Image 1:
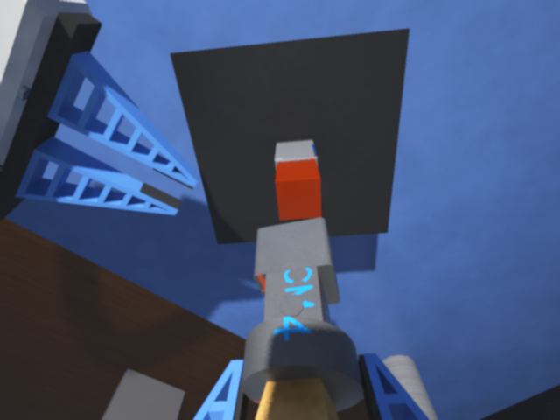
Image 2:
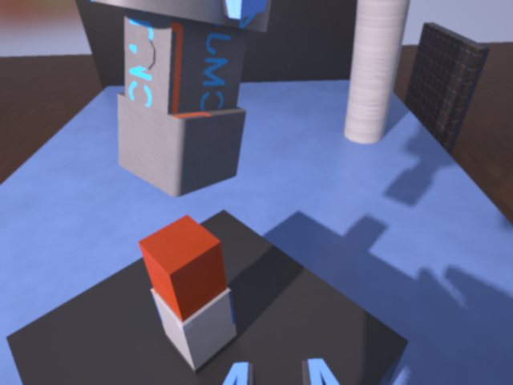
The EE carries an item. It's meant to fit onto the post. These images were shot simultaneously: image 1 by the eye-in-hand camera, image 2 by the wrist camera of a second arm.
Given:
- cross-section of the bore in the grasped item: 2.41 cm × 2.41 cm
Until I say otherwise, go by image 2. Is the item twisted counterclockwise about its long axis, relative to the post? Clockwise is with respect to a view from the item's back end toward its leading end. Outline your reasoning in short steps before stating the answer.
Across its leading end, its midline runs from (143,180) to (209,161)
Matched to the post, that would run from (139,177) to (213,164)
So it's rolled about 9° counterclockwise
Final answer: yes
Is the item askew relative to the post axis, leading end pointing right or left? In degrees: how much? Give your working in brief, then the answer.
Leading end at (179,170)
30 mm back along its center line: (186,74)
If it were straight, that would be at (161,77)
The difference has a component of 26.4 px right
At about 3.66 px/mm, that's 26.4 / 3.66 = 7.2 mm
Its back end leans asin(7.2 / 30) = 14° that way, so its leading end points left
Final answer: left, 14°
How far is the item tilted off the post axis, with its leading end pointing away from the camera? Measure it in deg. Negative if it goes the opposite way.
-6
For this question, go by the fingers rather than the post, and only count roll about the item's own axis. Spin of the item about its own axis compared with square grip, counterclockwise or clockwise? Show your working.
Across its leading end, its midline runs from (143,180) to (209,161)
Square in the fingers, that would run from (139,177) to (213,164)
So it's rolled about 9° counterclockwise
Final answer: counterclockwise
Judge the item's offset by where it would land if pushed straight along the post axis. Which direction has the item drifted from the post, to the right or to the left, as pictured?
It has drifted to the right.
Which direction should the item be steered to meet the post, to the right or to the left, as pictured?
It should be steered to the left.
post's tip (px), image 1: (299,200)
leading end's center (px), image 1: (296,243)
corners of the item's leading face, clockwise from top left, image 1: (255,228), (324,216), (333,257), (274,266)
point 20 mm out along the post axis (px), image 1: (300,220)
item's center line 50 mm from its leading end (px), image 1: (303,373)
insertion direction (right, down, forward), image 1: [0.01, -0.49, 0.87]
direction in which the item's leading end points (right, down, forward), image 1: [-0.01, -0.70, 0.71]
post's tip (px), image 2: (179,241)
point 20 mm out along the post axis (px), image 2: (169,199)
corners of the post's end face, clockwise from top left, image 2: (137,241), (187,214), (220,241), (169,275)
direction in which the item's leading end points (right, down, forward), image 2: [-0.17, 0.88, 0.44]
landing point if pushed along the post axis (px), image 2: (193,238)
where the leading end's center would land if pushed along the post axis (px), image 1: (295,208)
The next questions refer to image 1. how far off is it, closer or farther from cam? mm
farther, 4.9 mm
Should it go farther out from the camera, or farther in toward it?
Farther in toward the camera, 4.9 mm.
